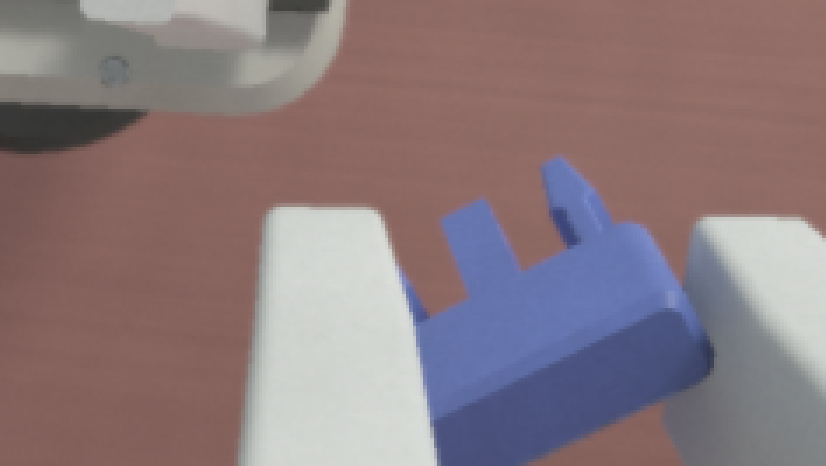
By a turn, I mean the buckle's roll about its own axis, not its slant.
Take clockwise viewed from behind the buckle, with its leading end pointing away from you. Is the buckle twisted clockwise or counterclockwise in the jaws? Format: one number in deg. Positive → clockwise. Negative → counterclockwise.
-31.5

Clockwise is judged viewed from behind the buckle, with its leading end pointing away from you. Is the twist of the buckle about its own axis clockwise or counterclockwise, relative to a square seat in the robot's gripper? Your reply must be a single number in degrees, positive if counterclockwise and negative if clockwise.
31.5

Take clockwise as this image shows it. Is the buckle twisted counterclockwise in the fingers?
yes

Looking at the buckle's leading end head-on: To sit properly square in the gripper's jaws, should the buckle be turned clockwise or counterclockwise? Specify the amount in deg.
counterclockwise, 31.5 degrees
